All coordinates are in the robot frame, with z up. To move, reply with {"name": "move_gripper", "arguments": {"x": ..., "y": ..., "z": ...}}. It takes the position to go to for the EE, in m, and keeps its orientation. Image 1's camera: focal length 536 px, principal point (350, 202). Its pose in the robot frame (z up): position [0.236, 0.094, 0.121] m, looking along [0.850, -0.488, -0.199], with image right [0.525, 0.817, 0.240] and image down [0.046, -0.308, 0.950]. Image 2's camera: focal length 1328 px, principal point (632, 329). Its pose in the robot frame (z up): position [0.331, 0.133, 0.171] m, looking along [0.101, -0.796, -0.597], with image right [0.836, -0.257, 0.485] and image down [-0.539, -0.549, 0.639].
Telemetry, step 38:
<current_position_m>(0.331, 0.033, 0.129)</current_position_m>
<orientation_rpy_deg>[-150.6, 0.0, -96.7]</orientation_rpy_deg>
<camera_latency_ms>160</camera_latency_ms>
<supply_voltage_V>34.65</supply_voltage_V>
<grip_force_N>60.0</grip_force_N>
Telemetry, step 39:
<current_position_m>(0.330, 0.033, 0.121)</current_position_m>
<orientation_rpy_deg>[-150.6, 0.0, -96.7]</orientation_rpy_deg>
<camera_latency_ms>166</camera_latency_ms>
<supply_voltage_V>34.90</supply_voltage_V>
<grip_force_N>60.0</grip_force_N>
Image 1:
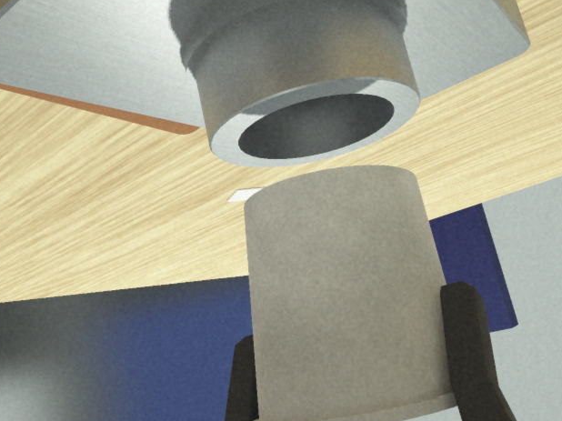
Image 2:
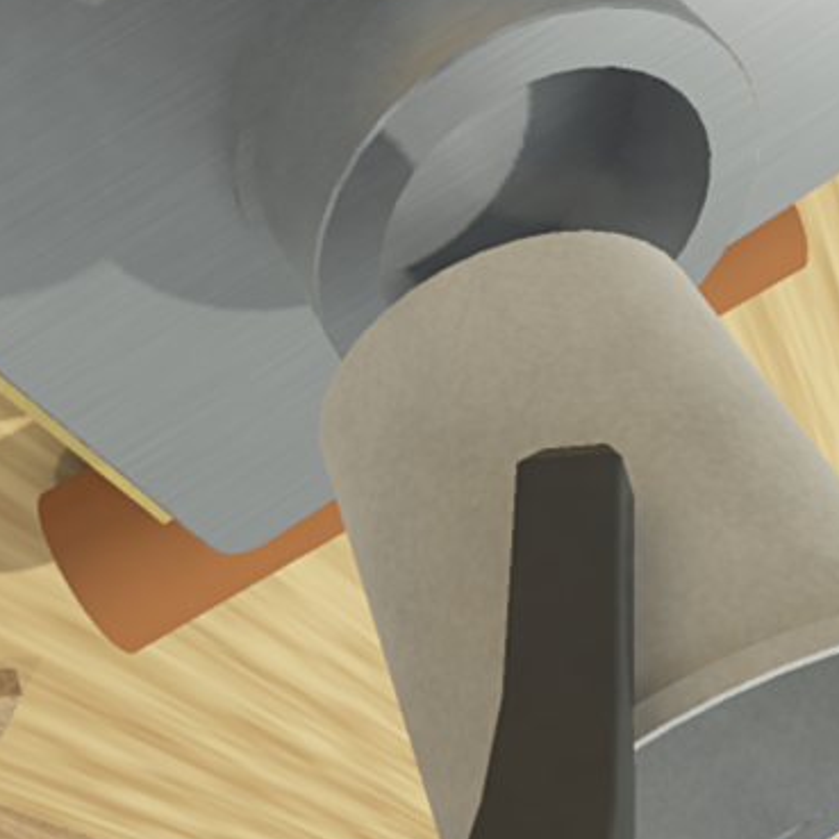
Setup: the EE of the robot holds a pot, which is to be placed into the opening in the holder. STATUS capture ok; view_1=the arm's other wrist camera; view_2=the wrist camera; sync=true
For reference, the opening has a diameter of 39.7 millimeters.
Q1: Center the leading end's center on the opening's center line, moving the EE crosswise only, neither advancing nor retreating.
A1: {"name": "move_gripper", "arguments": {"x": 0.343, "y": 0.026, "z": 0.121}}
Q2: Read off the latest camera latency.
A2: 166 ms
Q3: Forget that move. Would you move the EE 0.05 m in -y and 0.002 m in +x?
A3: {"name": "move_gripper", "arguments": {"x": 0.332, "y": -0.017, "z": 0.121}}
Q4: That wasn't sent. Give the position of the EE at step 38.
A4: (0.331, 0.033, 0.129)
